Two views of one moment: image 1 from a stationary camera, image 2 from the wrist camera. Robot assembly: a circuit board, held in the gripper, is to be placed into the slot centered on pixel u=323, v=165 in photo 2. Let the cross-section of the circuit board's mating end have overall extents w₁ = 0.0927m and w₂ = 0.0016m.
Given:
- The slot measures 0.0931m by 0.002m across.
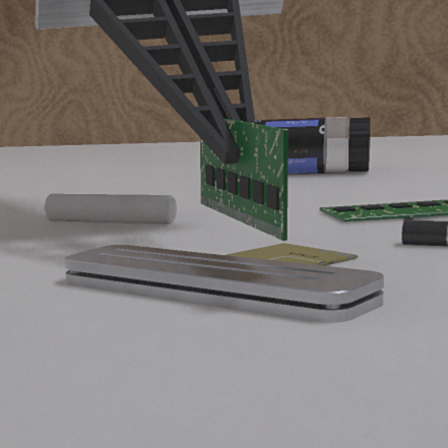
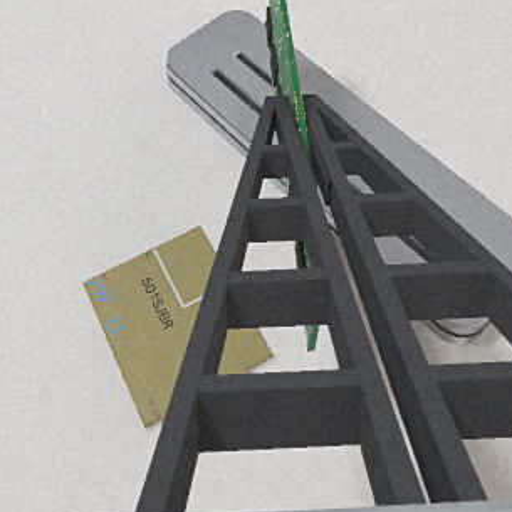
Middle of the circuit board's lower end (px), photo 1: [239, 220]
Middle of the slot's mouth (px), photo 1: [215, 260]
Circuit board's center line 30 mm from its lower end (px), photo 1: [238, 141]
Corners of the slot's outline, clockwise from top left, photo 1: [118, 250], [121, 249], [328, 272], [325, 273]
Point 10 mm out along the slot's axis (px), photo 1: [214, 233]
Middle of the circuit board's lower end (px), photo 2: [286, 170]
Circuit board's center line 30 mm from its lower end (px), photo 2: [293, 100]
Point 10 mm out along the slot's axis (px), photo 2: [327, 145]
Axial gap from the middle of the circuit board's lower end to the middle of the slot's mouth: 13 mm
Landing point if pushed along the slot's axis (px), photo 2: [283, 196]
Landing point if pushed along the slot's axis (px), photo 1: [239, 253]

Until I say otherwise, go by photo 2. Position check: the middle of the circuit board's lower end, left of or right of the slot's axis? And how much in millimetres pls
Left, 10 mm

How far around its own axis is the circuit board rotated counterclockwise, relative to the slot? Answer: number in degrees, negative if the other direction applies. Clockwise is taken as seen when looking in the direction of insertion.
-39

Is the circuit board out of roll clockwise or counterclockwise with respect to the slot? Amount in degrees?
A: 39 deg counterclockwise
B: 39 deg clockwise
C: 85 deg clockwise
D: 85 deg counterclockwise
B

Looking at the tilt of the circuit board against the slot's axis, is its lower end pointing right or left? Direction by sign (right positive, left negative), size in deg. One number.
0

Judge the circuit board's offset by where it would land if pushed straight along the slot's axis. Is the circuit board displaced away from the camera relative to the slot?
No

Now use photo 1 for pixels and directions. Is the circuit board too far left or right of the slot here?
right

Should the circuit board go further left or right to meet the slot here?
left
